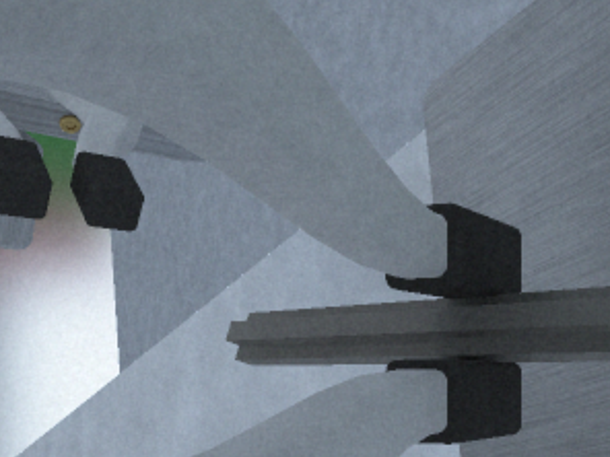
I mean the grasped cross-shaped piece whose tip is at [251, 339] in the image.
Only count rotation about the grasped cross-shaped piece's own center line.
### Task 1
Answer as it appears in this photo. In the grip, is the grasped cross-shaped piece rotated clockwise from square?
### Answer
yes
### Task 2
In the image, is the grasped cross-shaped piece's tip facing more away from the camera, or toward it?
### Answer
away
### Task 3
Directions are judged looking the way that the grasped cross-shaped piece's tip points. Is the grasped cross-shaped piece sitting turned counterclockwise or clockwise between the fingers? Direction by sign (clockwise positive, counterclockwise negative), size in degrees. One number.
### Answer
17
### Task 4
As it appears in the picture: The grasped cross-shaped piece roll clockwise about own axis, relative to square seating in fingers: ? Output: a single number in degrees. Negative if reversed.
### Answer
17
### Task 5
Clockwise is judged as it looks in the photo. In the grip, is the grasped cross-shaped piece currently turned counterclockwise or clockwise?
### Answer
clockwise
